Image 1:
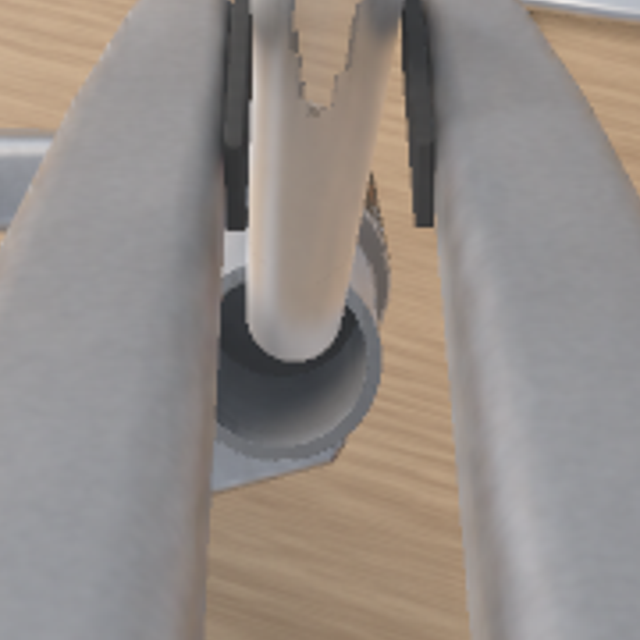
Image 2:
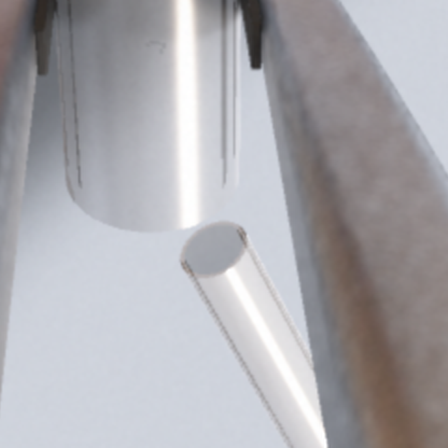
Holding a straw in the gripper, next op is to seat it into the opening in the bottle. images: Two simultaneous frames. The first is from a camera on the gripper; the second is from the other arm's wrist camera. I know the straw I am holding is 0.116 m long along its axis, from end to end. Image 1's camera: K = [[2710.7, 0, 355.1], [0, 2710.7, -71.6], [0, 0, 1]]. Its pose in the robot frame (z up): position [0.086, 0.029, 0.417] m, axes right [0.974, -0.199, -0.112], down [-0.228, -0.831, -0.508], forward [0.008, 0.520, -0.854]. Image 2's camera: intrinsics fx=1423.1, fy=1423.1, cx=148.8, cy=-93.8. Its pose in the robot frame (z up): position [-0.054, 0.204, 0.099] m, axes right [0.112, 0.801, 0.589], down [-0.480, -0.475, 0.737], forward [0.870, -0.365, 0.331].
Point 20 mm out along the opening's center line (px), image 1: x=278, y=410
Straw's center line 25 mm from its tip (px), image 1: x=300, y=259
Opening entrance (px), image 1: x=280, y=360
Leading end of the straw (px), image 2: x=213, y=249

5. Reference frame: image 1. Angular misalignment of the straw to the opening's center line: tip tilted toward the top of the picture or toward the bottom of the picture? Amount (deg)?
22° down
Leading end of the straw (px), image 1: x=294, y=314

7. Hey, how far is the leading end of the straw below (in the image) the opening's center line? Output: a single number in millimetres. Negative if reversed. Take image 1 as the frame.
-7.2

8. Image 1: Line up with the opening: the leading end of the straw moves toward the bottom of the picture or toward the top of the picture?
Down

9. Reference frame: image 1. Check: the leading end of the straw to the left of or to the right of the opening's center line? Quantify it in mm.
1.4 mm right
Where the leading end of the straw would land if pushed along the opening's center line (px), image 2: x=213, y=159
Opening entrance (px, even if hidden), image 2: x=152, y=173
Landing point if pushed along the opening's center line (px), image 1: x=294, y=285
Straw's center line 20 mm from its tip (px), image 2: x=271, y=353
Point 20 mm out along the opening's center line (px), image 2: x=156, y=304

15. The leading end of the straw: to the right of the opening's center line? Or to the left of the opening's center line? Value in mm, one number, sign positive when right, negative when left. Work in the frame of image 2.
+7.0
